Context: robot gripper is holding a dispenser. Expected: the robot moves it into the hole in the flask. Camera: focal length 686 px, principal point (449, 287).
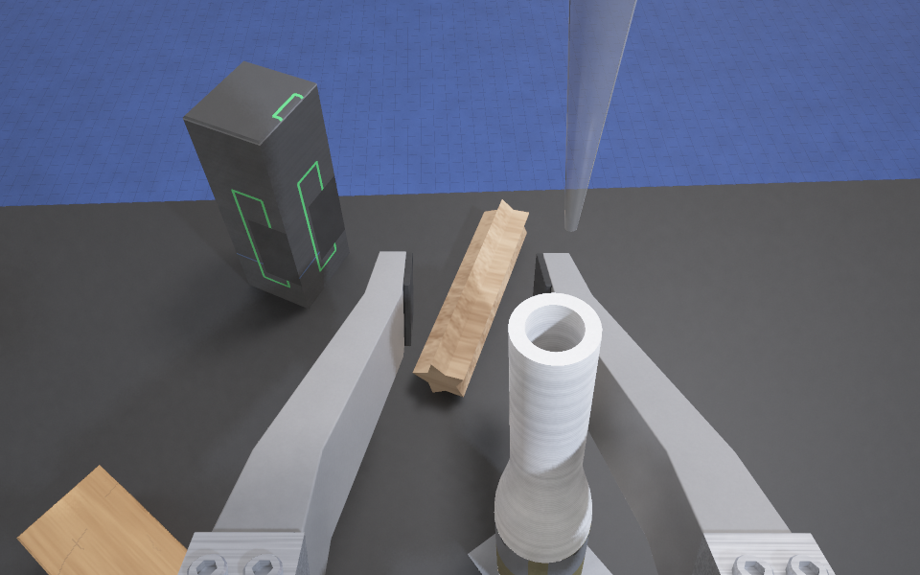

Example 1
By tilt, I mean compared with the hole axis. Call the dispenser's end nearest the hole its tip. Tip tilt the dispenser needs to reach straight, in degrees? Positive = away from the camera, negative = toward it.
+1.8°
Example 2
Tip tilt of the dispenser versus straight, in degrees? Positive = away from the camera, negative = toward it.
-1.8°
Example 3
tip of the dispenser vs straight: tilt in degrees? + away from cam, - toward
-1.8°
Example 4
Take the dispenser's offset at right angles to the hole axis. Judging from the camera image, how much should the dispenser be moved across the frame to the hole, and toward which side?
1.4 mm toward the left
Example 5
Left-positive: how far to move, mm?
1.4 mm
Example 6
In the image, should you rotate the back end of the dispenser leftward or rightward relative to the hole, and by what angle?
Leftward, 2.6°
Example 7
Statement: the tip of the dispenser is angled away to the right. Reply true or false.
false
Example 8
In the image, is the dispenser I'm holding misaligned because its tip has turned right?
No
